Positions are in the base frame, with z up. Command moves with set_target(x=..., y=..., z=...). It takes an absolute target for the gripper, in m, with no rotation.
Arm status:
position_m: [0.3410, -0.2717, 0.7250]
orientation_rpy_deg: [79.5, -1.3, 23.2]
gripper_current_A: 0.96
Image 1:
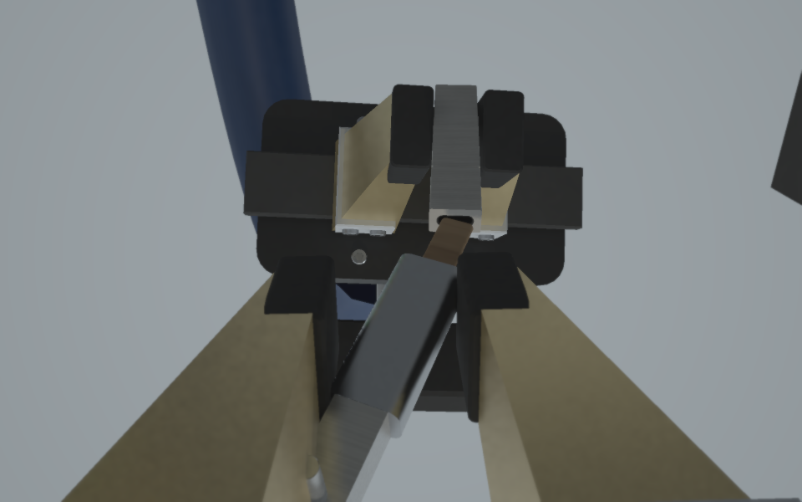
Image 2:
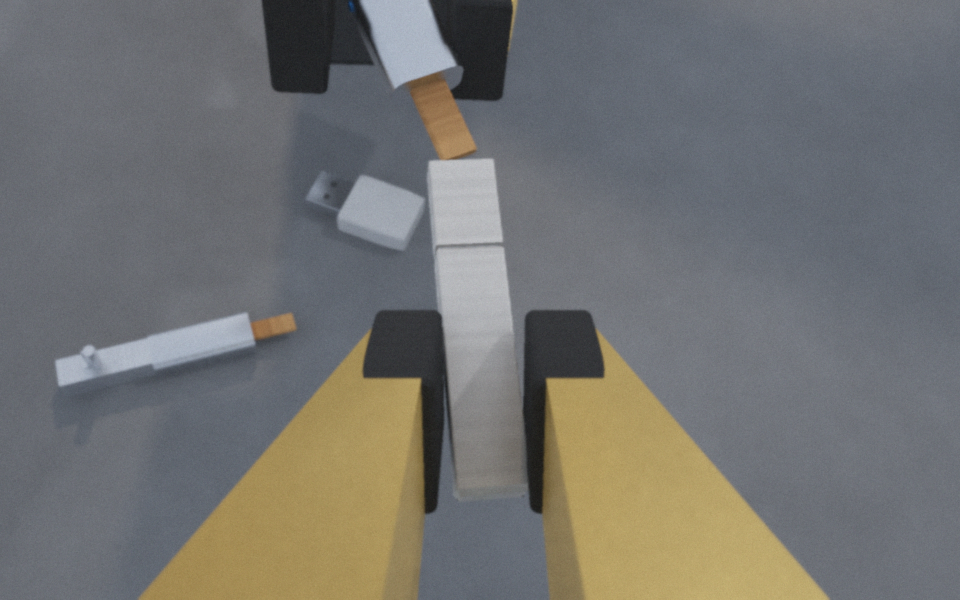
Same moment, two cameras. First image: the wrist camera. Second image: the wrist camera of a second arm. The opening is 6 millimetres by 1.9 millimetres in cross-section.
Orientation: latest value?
[79.5, -1.3, 23.2]

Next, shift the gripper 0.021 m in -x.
set_target(x=0.3200, y=-0.2717, z=0.7250)
